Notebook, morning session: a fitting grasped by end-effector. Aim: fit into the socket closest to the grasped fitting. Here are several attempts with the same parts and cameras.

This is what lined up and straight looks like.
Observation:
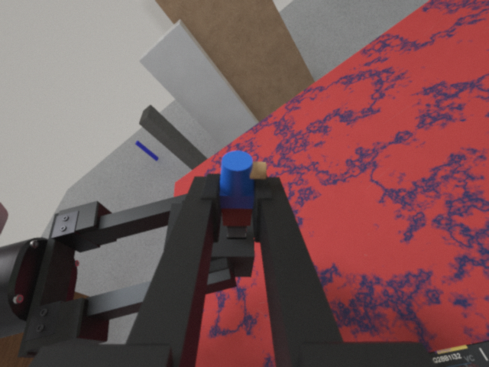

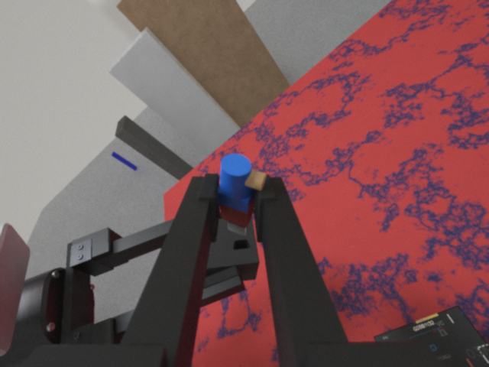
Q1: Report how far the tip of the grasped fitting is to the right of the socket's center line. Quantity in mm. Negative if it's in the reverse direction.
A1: -2.4
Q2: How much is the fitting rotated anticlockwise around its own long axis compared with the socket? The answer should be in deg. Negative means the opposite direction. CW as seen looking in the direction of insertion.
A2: -28.7
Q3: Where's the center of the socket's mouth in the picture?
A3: [241, 244]
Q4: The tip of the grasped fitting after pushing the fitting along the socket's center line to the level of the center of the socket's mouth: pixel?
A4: [237, 245]
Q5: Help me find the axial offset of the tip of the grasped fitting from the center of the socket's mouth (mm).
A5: 26.9 mm

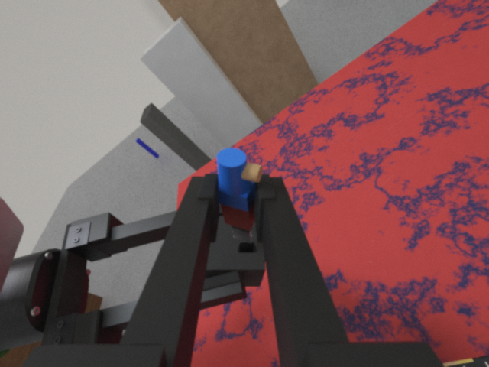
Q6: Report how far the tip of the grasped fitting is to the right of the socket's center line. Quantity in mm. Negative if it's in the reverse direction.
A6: -2.8
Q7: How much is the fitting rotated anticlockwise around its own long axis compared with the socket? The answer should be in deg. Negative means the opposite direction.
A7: -21.1
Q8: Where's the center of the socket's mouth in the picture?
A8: [247, 247]
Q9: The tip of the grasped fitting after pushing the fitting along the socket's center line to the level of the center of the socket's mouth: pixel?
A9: [243, 242]
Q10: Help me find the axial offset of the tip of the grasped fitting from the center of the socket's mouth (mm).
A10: 9.9 mm

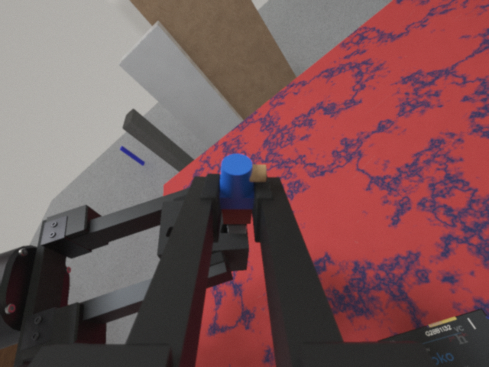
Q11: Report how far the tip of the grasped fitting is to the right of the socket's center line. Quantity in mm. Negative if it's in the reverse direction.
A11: 4.4
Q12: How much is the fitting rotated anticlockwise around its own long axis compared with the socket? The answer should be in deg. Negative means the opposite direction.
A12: -4.3
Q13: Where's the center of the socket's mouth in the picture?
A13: [229, 227]
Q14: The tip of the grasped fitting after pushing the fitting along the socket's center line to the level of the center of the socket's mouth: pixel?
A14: [237, 230]
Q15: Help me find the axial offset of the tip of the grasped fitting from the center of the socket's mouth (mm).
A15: 0.7 mm

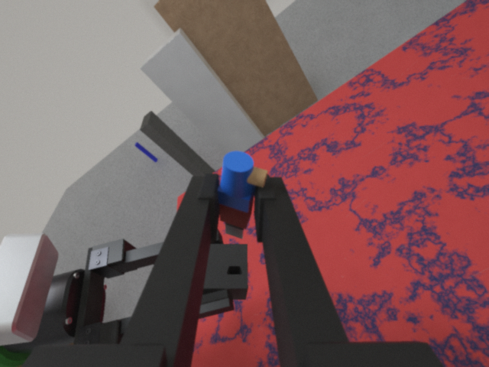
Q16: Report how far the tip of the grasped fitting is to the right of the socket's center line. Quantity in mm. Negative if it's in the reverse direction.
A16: 0.1
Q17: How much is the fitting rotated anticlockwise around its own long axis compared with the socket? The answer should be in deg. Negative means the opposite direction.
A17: -19.2
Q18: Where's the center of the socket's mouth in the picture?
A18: [234, 270]
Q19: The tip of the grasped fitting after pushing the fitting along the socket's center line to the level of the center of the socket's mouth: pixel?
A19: [234, 264]
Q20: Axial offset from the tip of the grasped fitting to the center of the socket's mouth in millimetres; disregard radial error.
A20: Can't tell exactly from this far: roughly 59 to 82 mm. A closer look would settle it.

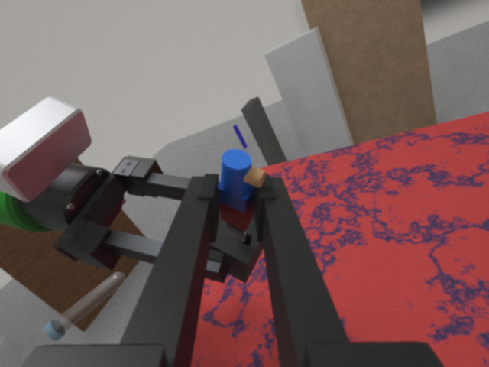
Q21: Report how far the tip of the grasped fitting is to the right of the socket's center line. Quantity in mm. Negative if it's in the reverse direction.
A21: -3.6
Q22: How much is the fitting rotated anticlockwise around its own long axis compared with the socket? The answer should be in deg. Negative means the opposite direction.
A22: 0.6
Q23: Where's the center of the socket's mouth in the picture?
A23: [243, 237]
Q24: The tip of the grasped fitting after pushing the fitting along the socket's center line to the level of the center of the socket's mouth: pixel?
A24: [237, 239]
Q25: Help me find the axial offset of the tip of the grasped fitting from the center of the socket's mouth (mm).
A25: 7.7 mm

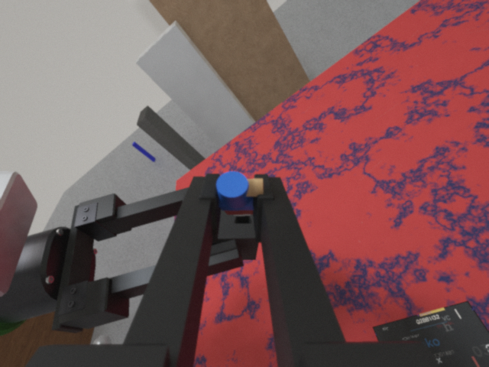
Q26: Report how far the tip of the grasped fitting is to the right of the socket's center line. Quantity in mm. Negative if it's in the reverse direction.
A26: -0.5
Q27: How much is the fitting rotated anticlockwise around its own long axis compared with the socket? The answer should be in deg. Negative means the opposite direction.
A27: -1.2
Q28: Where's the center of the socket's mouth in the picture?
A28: [243, 219]
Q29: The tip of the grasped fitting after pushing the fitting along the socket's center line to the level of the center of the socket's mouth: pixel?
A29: [242, 222]
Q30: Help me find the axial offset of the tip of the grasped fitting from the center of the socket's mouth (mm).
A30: 15.6 mm
